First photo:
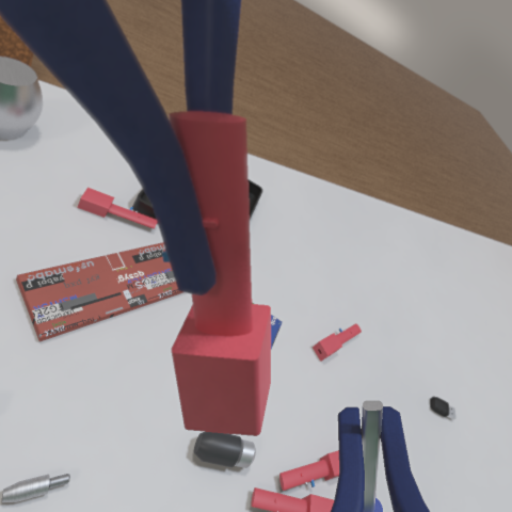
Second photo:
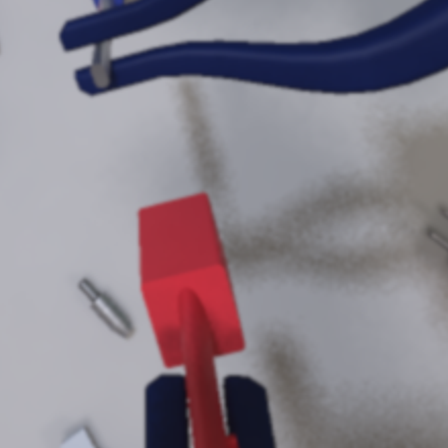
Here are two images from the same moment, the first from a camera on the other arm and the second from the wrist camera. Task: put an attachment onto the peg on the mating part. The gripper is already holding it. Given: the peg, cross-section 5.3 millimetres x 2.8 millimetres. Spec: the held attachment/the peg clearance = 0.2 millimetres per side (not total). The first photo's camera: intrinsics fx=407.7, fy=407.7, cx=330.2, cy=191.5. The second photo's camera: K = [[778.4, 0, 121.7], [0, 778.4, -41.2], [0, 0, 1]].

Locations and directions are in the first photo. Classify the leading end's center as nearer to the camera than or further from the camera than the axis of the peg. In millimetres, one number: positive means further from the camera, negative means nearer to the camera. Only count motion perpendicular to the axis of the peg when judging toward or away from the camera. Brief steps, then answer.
The first photo: leading end at (230, 403), peg at (372, 405)
The second photo: leading end at (182, 236), peg at (99, 75)
Let g be the gap along the axis, d the offset away from the first photo's camera, and s the offset to the right in the first photo
s ≈ -34.6 mm
In the first photo it looks -3.5 mm out along the axis: 0.59 g + 0.78 d + 0.2 s = -3.5
In the second photo it looks 19.4 mm across the axis (right is positive): -0.87 d - 0.49 s = 19.4
Solving: g = 9.5 mm, d = -2.8 mm
Answer: -2.8
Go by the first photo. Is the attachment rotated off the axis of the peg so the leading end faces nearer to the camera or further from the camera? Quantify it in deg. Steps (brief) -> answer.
Leading end at (230, 403)
50 mm back along its center line: (216, 223)
If it were straight, that would be at (198, 217)
The difference has a component of 6.4 px nearer to the camera
At about 3.04 px/mm, that's 6.4 / 3.04 = 2.1 mm
Its rear end leans asin(2.1 / 50) = 2° that way, so its leading end points further from the camera
Answer: 2 degrees further
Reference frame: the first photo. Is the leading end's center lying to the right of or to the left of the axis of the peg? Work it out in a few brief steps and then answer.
Leading end at (230, 403), peg at (372, 405)
Gap along the axis ≈ 9.5 mm
Pushed straight on, it lands at (234, 428)
Its miss has a component of 139.2 px to the left
Scale that way ≈ 4.02 px/mm
Offset = 139.2 / 4.02 = 34.6 mm
Answer: left
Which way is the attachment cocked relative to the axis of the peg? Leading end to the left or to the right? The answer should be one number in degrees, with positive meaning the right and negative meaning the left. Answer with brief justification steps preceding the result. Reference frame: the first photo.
Leading end at (230, 403)
50 mm back along its center line: (216, 223)
If it were straight, that would be at (198, 217)
The difference has a component of 19.8 px to the right
At about 5.81 px/mm, that's 19.8 / 5.81 = 3.4 mm
Its rear end leans asin(3.4 / 50) = 4° that way, so its leading end points to the left
Answer: -4
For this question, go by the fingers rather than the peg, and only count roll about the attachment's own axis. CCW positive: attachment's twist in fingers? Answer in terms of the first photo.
+16°
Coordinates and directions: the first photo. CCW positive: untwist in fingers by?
-16°
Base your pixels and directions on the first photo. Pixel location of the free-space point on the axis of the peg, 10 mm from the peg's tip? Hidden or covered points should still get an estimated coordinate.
(374, 378)
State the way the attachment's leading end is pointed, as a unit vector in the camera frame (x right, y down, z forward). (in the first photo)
[-0.07, 0.88, 0.48]
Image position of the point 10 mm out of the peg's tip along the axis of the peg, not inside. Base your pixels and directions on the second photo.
(97, 98)
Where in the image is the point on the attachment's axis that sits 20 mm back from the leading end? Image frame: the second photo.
(191, 300)
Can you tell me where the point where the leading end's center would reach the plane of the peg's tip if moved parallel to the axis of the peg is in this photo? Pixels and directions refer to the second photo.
(179, 209)
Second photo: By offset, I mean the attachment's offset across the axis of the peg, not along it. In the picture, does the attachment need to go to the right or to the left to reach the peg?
It needs to go to the left.
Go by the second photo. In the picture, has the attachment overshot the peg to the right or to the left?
It has overshot to the right.
